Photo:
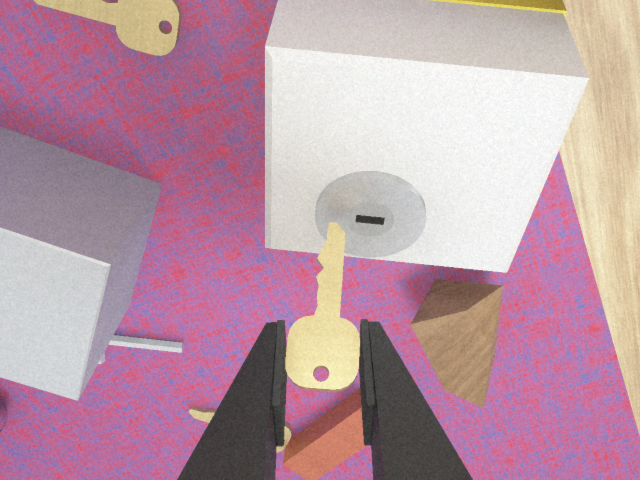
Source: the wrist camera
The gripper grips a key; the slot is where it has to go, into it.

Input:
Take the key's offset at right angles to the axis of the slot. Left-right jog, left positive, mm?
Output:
-10.0 mm
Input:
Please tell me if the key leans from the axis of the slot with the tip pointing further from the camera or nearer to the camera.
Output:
Nearer
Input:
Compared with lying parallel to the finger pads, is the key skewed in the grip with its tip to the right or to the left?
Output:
Right
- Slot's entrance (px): (370, 219)
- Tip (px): (332, 224)
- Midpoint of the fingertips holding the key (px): (322, 340)
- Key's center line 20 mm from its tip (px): (327, 294)
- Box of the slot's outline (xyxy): [355, 214, 384, 224]
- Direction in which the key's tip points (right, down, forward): [0.08, -0.92, 0.39]
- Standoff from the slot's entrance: 0.24 cm
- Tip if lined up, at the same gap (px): (369, 225)
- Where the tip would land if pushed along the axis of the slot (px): (333, 218)
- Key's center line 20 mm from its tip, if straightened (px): (327, 280)
